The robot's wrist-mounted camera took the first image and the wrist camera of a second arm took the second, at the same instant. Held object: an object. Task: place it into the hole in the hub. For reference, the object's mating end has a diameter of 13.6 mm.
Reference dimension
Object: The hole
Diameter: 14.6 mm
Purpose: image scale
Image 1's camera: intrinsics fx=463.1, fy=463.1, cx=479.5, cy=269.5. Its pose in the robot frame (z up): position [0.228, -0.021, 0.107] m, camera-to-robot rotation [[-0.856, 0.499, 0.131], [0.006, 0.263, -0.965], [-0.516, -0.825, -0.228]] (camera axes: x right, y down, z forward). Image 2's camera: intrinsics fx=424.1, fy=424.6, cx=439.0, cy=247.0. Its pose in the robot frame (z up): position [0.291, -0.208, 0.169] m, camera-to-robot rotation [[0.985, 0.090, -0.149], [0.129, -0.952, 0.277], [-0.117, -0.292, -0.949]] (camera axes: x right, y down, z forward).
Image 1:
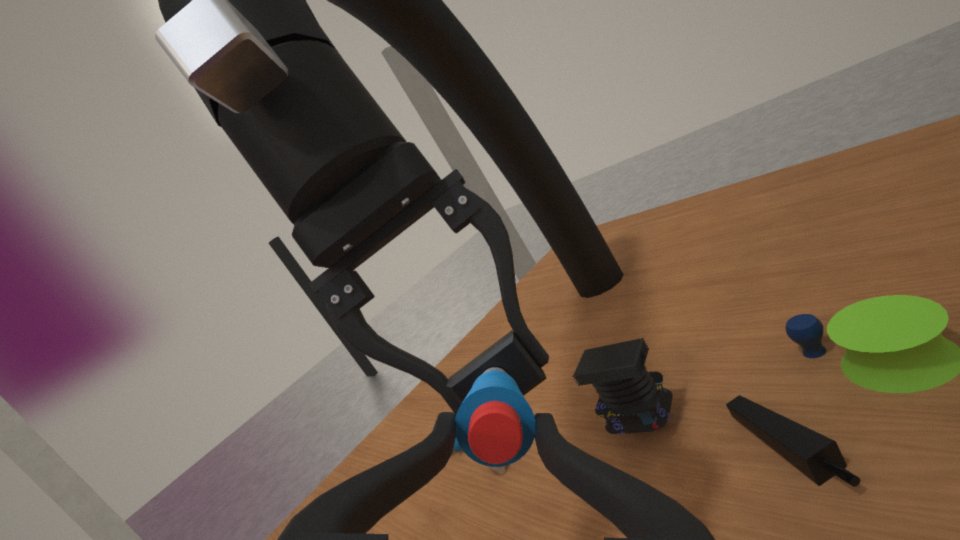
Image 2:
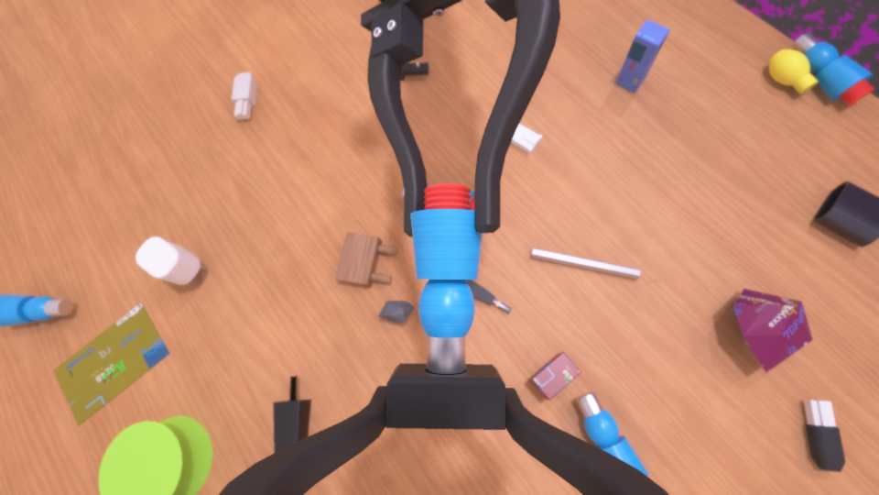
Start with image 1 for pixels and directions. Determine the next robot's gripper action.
It's lined up and straight, so slide it straight in.

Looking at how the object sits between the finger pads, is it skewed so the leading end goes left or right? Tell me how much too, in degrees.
0°

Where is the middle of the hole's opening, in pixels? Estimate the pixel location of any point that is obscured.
[495, 382]

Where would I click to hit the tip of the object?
[495, 382]

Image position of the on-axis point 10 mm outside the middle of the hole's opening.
[495, 388]

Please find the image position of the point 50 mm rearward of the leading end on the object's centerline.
[495, 421]

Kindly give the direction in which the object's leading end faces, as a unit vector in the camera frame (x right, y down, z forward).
[0.03, -0.02, 1.00]

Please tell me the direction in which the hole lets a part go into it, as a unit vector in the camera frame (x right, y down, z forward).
[0.03, -0.02, 1.00]

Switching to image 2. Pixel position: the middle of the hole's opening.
[445, 370]

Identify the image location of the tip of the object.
[446, 369]

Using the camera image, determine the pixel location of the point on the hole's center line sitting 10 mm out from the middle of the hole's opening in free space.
[445, 341]

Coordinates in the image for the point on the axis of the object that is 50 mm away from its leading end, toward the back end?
[447, 228]

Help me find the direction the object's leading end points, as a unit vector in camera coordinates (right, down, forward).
[-0.01, 1.00, -0.07]

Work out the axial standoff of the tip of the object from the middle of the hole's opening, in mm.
0.2 mm

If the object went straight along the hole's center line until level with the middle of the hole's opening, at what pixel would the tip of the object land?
[446, 370]

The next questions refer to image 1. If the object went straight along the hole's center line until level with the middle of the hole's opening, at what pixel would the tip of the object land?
[495, 382]
